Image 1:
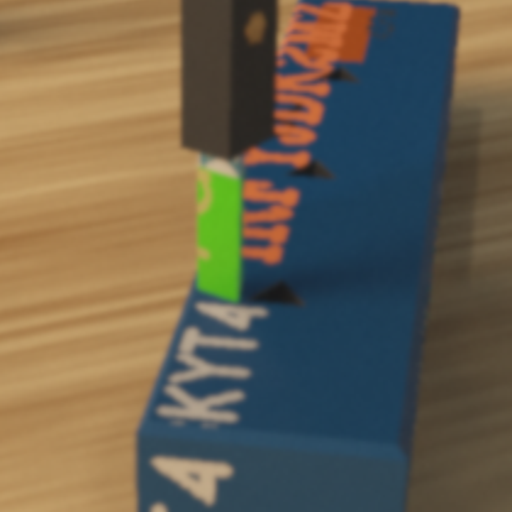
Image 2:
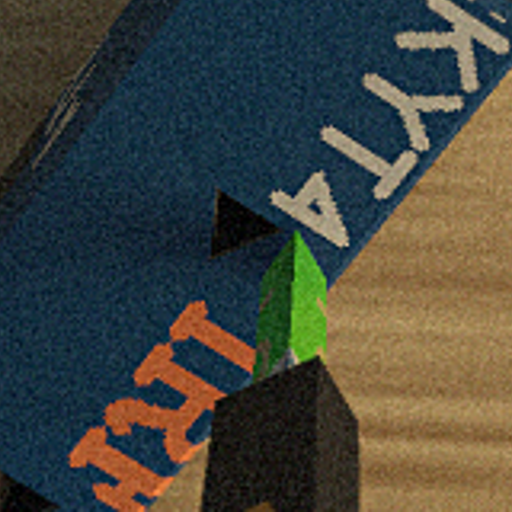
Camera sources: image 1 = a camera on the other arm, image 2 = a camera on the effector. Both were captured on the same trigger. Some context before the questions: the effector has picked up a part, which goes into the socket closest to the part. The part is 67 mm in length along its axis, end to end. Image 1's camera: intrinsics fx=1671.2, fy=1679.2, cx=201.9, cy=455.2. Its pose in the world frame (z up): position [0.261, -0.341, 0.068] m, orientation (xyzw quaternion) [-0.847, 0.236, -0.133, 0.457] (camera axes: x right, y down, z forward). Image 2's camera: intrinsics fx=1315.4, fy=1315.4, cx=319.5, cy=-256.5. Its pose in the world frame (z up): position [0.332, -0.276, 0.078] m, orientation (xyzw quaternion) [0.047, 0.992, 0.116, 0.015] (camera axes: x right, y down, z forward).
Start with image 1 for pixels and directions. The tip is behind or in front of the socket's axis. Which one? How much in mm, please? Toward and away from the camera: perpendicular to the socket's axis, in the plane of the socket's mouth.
Behind, 0.4 mm
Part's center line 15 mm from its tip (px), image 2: x=287, y=400
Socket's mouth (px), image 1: x=277, y=295
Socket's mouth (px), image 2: x=237, y=226

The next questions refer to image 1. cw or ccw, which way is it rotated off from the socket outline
cw
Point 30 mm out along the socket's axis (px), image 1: x=288, y=1
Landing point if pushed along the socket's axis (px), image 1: x=225, y=292

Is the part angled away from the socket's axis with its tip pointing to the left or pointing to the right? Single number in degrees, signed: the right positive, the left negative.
0.1
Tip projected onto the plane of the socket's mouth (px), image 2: x=295, y=259
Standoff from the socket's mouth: 0.2 mm
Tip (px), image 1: x=225, y=290
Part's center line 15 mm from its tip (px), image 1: x=228, y=151
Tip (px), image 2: x=295, y=261
